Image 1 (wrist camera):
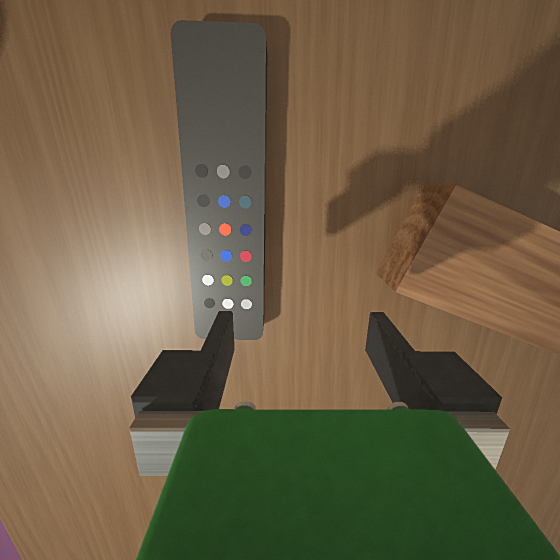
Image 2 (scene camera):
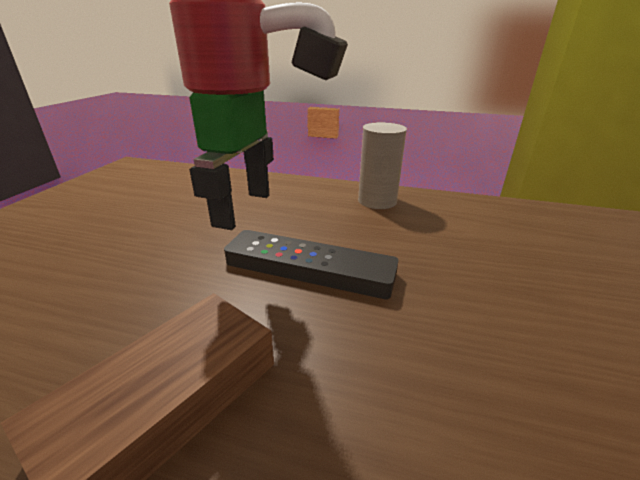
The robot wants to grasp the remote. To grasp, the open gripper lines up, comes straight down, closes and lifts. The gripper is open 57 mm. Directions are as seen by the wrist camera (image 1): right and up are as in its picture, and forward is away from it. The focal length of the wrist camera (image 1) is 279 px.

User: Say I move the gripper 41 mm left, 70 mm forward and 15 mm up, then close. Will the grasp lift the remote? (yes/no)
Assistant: yes
